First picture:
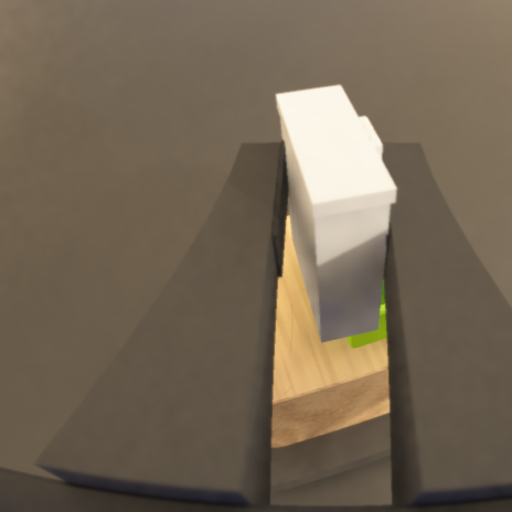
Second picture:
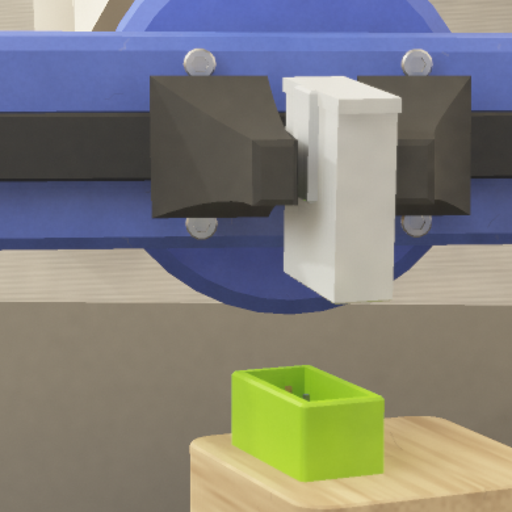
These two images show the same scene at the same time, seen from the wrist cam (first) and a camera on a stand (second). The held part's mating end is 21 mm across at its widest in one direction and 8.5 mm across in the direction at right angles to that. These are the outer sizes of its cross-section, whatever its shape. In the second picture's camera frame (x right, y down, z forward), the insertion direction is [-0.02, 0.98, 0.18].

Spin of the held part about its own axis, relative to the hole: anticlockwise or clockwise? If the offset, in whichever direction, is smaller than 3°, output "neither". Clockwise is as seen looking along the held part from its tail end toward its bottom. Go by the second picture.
Clockwise
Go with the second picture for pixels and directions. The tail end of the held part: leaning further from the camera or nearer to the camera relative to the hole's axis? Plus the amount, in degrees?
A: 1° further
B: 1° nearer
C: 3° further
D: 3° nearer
D
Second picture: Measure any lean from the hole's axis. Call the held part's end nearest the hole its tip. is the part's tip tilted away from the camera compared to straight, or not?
yes
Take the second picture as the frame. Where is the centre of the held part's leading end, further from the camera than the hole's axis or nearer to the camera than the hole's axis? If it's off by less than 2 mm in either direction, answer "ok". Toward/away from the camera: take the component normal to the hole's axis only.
Further
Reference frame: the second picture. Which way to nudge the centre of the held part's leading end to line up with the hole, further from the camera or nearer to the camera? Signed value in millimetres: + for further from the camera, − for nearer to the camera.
-13
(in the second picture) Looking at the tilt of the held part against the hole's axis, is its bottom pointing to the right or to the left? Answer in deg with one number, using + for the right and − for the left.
-1
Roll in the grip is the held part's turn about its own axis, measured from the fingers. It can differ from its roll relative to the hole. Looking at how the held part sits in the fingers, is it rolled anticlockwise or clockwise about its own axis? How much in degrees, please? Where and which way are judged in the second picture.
Anticlockwise, 14°
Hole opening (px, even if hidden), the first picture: (360, 259)
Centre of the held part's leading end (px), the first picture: (331, 282)
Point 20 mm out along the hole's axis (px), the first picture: (365, 183)
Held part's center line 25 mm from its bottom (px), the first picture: (329, 155)
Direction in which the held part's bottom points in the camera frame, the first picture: [0.01, 0.72, 0.69]
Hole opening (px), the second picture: (306, 383)
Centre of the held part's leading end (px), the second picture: (336, 287)
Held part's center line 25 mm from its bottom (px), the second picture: (340, 109)
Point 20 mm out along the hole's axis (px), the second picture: (306, 236)
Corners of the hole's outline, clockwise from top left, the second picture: (244, 371), (304, 366), (370, 395), (308, 401)
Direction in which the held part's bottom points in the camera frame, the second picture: [-0.04, 0.97, 0.23]
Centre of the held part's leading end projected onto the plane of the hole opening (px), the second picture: (336, 364)
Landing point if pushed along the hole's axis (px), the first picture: (332, 318)
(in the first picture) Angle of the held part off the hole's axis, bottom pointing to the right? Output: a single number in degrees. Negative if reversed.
1
